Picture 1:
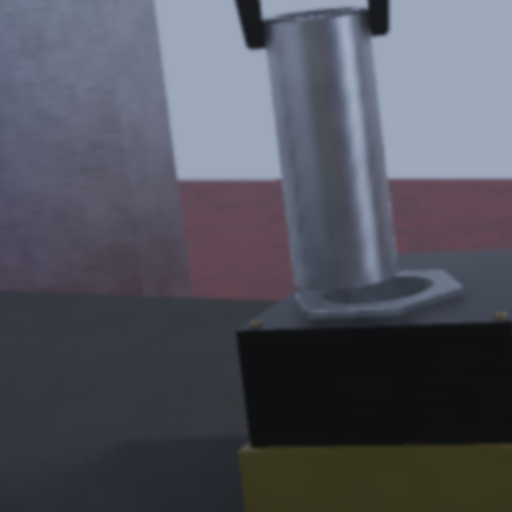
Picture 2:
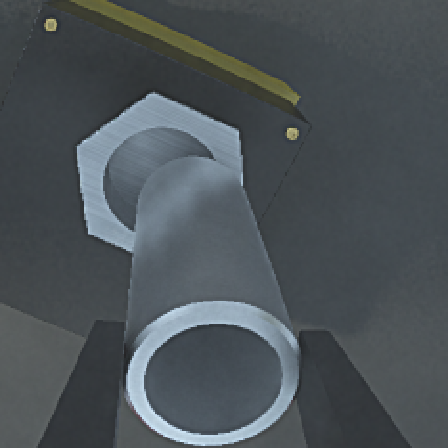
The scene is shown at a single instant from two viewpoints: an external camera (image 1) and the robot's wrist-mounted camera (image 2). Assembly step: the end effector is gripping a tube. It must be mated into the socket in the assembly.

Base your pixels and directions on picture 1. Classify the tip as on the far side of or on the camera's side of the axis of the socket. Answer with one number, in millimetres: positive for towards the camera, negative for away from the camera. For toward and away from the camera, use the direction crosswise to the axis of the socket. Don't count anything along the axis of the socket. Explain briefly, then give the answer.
Picture 1: tip at [346, 277], socket at [378, 289]
Picture 2: tip at [192, 209], socket at [161, 184]
Let g be the gap along the axis, d the offset away from picture 1's camera, and s the offset to the right in picture 1
s ≈ -10.8 mm
In picture 1 it looks 5.9 mm out along the axis: 0.98 g + 0.22 d = 5.9
In picture 2 it looks 8.6 mm out along the axis: 0.33 g + 0.94 d - 0.06 s = 8.6
Solving: g = 4.5 mm, d = 6.9 mm
=> -6.9

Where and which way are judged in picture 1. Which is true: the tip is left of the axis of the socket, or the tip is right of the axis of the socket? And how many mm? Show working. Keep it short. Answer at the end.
Tip at [346, 277], socket at [378, 289]
Gap along the axis ≈ 4.6 mm
Pushed straight in, it lands at [347, 289]
Its miss has a component of 30.1 px left
Scale that way ≈ 2.77 px/mm
Offset = 30.1 / 2.77 = 10.9 mm
=> 10.9 mm left
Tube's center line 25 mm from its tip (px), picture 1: [338, 209]
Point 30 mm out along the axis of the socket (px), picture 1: [368, 208]
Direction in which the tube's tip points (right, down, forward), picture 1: [0.10, 0.99, 0.14]
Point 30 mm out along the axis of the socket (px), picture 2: [162, 217]
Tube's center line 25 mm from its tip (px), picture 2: [196, 239]
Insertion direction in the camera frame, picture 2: [0.05, -0.37, 0.93]
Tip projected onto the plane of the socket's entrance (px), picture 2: [191, 204]
